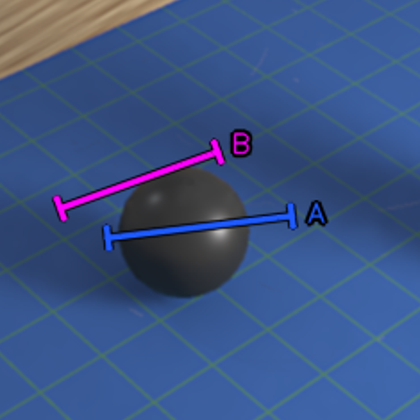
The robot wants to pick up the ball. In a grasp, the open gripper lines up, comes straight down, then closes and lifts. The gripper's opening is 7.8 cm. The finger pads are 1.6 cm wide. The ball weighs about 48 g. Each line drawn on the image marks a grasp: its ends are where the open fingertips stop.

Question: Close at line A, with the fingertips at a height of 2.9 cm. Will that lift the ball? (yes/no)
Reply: yes
